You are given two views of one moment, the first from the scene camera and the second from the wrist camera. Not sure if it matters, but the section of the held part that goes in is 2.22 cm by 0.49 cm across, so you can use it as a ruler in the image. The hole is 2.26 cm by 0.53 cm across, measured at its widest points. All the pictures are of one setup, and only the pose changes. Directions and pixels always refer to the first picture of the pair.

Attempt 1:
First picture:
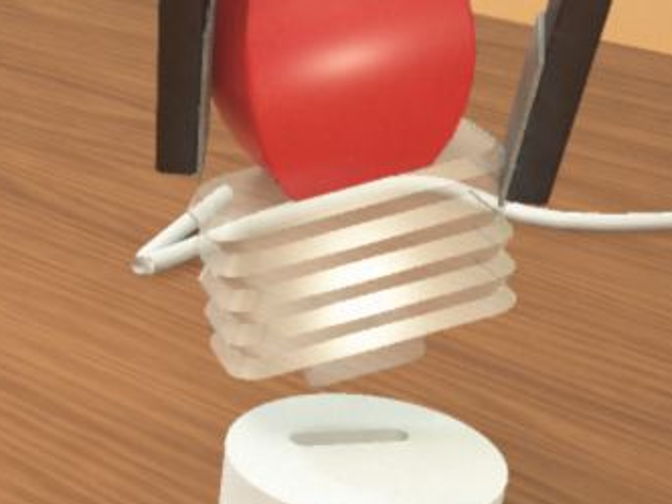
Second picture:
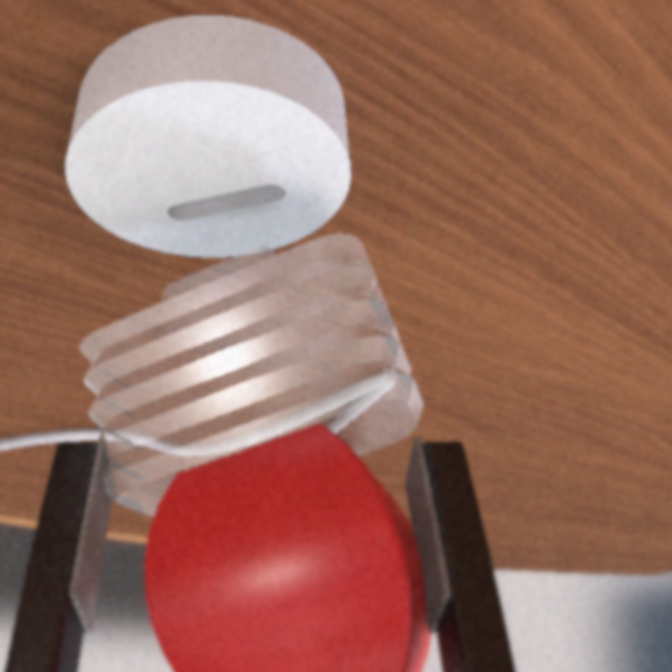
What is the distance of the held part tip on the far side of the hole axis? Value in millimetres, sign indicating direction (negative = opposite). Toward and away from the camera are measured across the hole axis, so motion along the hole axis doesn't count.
6
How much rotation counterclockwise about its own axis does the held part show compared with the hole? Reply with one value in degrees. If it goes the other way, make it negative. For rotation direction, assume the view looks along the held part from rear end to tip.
0
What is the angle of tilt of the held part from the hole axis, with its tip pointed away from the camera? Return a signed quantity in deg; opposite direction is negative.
5
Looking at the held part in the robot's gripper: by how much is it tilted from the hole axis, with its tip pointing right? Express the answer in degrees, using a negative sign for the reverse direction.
13
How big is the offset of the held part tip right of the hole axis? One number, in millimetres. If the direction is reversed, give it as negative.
1
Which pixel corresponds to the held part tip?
(365, 367)
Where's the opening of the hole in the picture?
(349, 437)
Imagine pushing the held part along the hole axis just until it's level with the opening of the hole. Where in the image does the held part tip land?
(356, 423)

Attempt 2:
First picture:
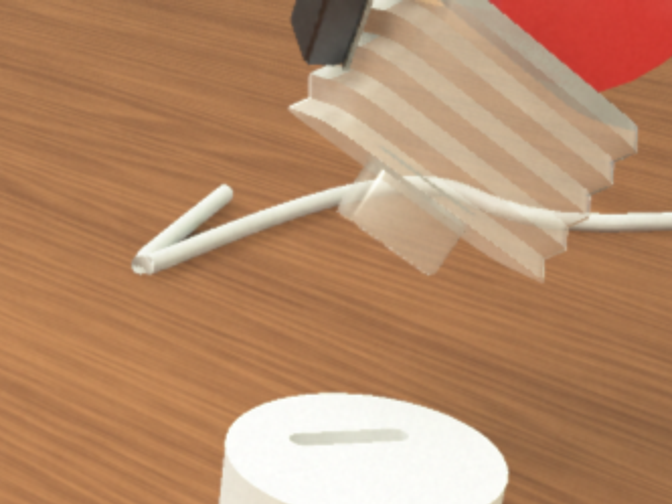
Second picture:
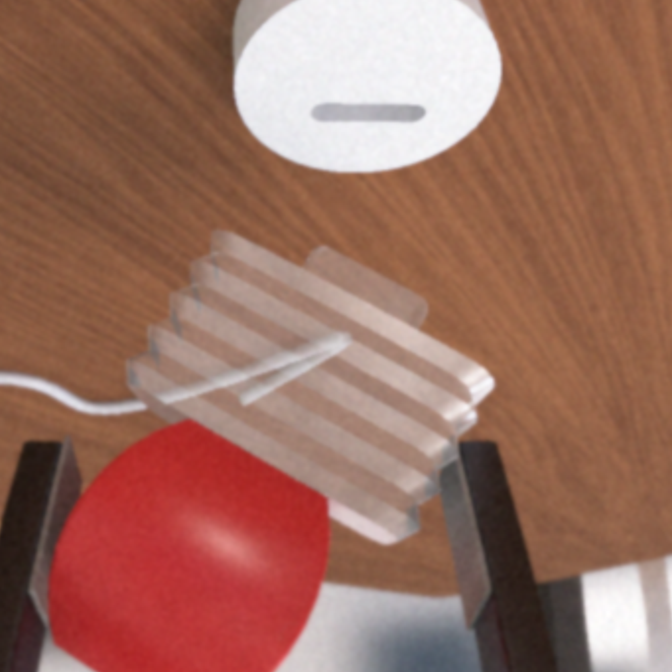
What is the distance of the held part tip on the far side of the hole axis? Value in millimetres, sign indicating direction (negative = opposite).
6
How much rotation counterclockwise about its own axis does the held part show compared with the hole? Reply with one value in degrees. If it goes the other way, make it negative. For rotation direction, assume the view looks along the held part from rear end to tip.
0
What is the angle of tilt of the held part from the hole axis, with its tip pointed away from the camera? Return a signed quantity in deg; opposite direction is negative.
-22
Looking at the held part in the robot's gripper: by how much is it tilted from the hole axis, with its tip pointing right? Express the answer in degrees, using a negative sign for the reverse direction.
-26
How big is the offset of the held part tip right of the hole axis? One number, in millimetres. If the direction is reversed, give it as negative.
1
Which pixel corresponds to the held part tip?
(384, 244)
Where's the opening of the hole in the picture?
(349, 437)
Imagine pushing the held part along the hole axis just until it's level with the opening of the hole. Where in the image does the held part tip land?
(355, 424)
